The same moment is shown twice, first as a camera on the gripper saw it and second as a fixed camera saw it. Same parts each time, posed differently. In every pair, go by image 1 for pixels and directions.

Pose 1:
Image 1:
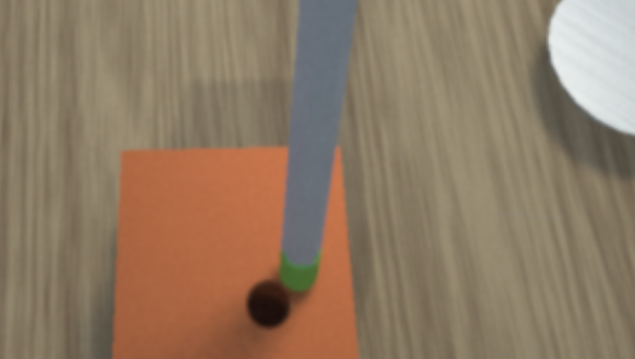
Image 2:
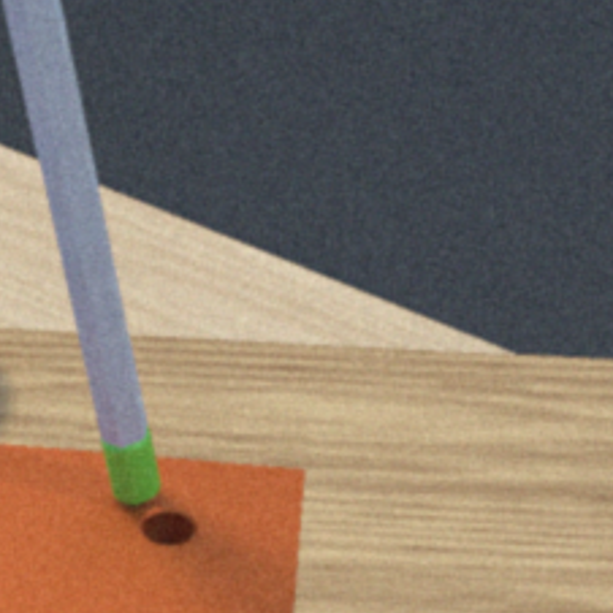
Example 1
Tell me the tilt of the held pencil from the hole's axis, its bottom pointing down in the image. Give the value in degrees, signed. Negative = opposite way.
10.8
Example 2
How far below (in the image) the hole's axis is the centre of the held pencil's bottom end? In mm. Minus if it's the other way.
-6.5
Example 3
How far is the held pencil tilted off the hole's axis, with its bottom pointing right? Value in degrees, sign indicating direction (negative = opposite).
0.4
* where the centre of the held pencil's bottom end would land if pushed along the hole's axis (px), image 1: (297, 274)

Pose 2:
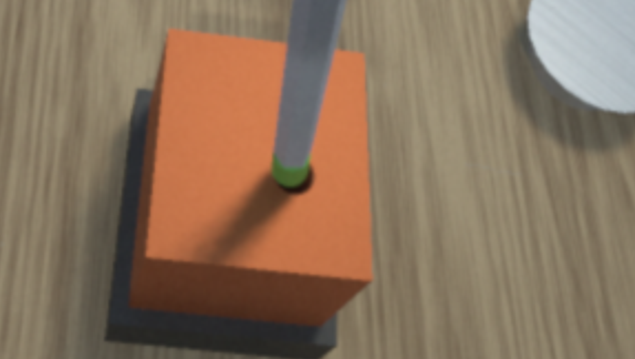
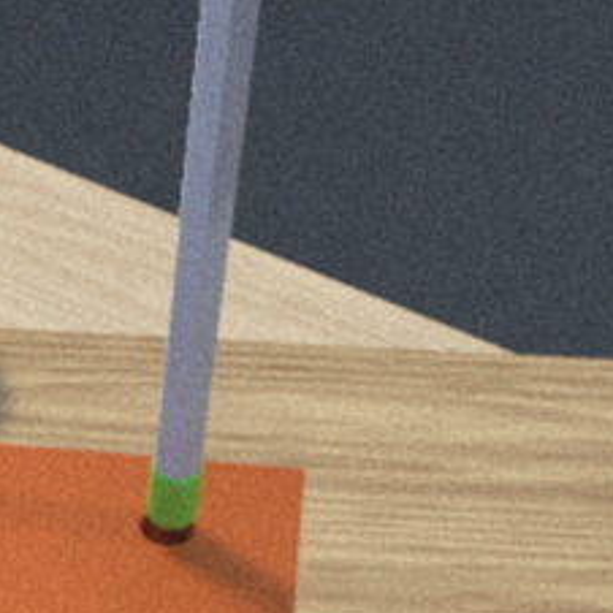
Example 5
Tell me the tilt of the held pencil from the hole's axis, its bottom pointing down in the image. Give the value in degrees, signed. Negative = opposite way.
-2.8
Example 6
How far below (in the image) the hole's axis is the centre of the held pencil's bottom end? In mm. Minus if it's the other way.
0.6
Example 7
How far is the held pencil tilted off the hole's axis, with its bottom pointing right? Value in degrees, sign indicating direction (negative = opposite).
9.4
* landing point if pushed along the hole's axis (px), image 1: (284, 176)
